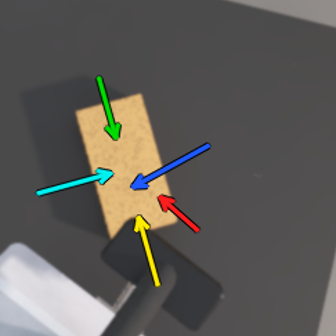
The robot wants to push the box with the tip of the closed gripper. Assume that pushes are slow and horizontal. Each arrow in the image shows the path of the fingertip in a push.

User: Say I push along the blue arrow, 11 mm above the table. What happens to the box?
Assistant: It slides, and turns clockwise by about 35° (seen from above).
